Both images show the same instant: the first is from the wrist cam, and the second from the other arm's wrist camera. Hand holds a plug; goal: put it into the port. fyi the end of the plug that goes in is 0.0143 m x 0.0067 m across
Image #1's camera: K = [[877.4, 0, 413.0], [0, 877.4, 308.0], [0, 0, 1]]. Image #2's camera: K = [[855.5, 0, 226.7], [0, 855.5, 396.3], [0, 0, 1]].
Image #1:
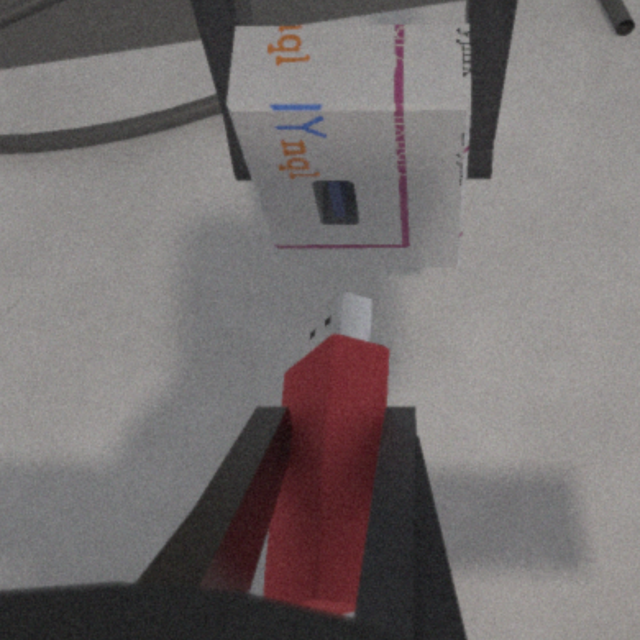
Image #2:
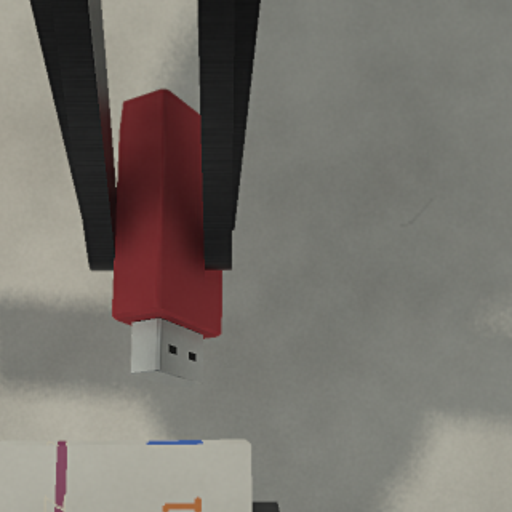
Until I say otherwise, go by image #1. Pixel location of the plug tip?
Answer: [339, 309]
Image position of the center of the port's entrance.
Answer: [336, 203]
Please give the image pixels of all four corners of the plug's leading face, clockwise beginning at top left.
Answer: [305, 319], [340, 288], [374, 298], [338, 327]
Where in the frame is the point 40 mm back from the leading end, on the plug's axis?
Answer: [322, 534]
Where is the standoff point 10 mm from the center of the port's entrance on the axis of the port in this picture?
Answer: [334, 253]
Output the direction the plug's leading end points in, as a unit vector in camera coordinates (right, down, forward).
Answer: [0.03, -0.89, 0.45]
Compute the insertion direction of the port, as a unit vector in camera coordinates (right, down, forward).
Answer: [0.00, -0.91, 0.42]
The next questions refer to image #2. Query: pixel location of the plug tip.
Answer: [167, 379]
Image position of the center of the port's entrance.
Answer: [164, 465]
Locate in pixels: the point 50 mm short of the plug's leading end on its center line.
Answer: [174, 125]
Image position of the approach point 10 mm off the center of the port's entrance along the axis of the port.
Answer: [164, 407]
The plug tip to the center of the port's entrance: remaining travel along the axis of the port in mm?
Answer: 16.8 mm
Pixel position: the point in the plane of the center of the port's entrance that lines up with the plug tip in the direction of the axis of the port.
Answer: [166, 471]
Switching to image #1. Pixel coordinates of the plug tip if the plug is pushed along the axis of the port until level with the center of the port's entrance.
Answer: [342, 227]
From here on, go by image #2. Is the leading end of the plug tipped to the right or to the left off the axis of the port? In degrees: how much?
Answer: left, 1°
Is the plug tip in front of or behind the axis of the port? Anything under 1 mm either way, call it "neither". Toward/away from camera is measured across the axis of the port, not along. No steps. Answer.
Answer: behind
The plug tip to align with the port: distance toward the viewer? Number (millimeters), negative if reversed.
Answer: 8.5
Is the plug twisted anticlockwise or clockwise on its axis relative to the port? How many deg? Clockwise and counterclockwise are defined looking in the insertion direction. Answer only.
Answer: clockwise, 32°
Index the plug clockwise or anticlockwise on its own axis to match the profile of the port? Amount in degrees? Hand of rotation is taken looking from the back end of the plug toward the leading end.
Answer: anticlockwise, 32°
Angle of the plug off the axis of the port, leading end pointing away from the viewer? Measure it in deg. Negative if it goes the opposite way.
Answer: 2
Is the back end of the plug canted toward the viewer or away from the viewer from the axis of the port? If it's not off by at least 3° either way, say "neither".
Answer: neither
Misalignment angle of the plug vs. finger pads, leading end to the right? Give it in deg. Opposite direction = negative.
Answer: -1
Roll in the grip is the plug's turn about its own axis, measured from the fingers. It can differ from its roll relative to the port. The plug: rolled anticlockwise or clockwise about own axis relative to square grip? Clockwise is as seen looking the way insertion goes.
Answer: clockwise
